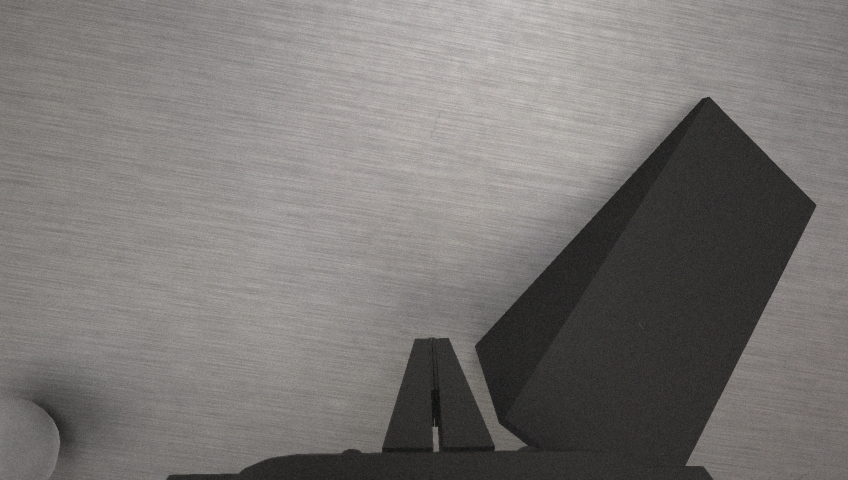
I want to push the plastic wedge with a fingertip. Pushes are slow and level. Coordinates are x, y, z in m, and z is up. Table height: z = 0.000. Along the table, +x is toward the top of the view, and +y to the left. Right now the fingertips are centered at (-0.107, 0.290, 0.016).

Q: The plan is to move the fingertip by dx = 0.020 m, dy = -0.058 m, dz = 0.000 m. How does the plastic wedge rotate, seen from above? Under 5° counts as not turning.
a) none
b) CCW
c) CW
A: a

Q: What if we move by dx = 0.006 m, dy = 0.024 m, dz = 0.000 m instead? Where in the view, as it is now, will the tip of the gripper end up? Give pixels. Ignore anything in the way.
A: (357, 338)

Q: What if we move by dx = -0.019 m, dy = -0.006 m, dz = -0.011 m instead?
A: (445, 388)
